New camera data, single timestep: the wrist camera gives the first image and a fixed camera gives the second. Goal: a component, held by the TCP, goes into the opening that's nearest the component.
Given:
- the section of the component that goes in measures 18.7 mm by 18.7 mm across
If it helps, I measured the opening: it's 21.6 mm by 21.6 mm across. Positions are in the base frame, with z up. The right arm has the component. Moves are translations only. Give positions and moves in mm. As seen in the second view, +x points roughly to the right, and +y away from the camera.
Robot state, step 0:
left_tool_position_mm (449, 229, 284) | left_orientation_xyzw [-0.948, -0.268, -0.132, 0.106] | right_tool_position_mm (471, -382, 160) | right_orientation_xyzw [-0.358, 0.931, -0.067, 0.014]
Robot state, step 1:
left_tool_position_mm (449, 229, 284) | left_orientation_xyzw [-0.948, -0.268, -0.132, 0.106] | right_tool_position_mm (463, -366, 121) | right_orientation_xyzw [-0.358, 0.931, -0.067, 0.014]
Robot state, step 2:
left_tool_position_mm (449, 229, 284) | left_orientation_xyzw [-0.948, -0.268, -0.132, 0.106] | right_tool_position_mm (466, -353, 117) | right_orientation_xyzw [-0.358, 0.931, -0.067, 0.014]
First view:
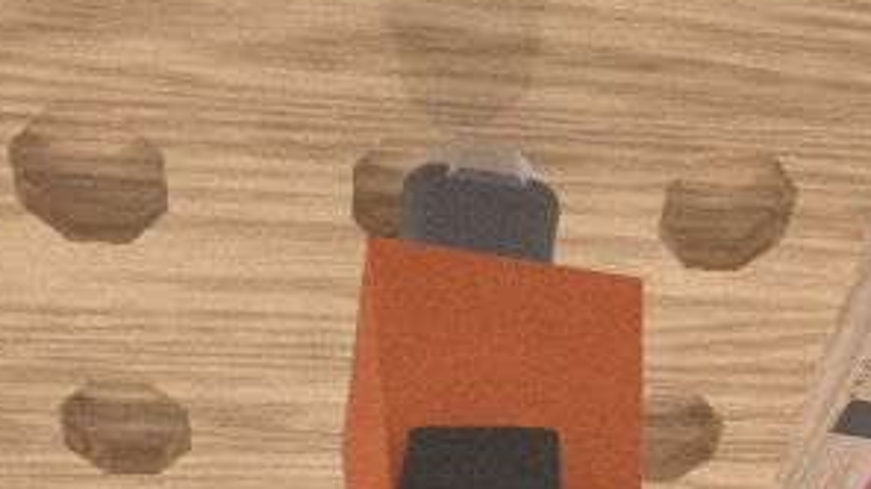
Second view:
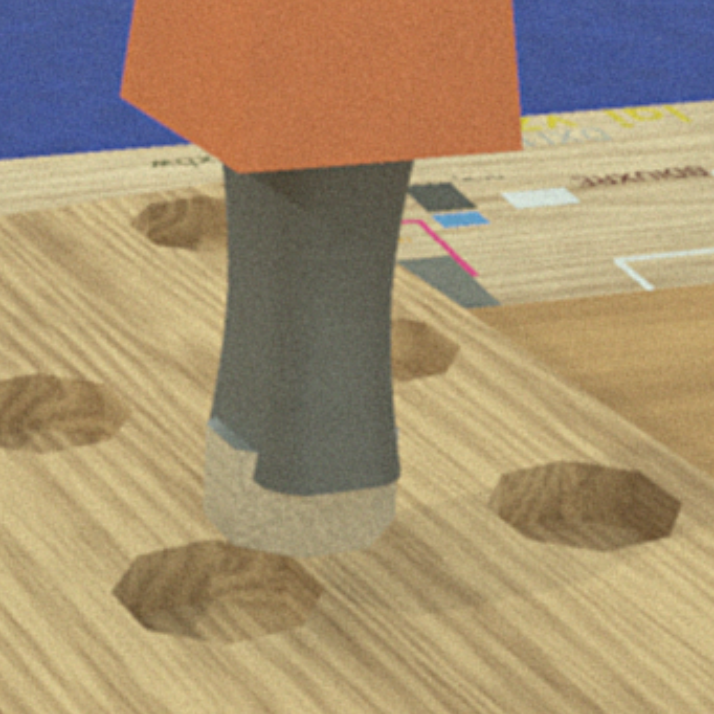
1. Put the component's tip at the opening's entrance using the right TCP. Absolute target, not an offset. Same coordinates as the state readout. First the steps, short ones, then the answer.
Now at (466, -353, 117)
Move by (-9, 2, -10)
x: 466 - 9 = 457
y: -353 + 2 = -351
z: 117 - 10 = 107
So: (457, -351, 107)
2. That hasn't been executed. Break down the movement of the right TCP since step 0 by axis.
(-5, 29, -43)
